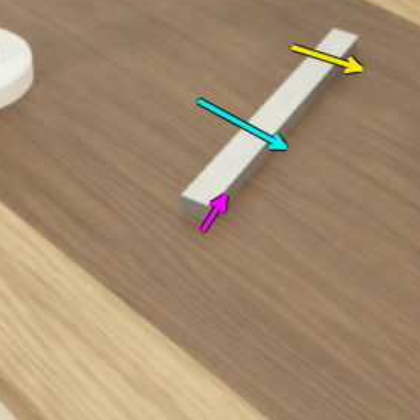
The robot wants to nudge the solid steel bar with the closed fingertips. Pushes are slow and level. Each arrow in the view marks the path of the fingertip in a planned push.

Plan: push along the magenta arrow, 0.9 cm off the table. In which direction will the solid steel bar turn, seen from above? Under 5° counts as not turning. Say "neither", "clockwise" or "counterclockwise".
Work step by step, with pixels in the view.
The push goes from (203, 229) to (224, 197).
In the view, it goes mostly up.
The center of mass is at (279, 113).
The push's line passes through the center of mass.
Pushing up, through the center of mass, slides it with almost no turn.
Answer: neither
